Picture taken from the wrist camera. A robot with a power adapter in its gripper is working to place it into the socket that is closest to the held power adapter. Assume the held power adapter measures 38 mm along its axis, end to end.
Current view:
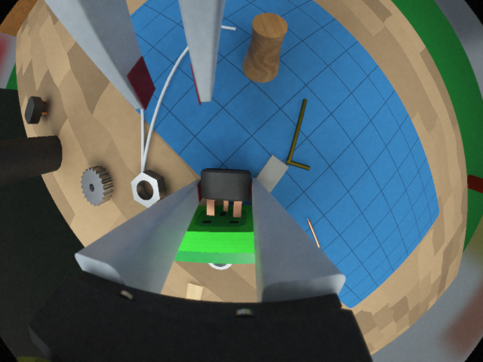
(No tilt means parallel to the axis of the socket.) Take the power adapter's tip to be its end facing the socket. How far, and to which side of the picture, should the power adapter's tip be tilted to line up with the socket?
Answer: 5.1° to the right
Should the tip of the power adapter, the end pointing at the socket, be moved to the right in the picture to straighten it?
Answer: Yes
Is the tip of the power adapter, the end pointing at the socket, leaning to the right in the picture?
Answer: No
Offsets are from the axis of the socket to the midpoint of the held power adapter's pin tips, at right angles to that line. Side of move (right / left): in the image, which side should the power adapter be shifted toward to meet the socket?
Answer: Left
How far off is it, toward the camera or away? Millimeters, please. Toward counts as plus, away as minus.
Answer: -6.3 mm
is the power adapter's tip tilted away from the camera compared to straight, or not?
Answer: no
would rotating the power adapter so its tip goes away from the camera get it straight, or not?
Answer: yes
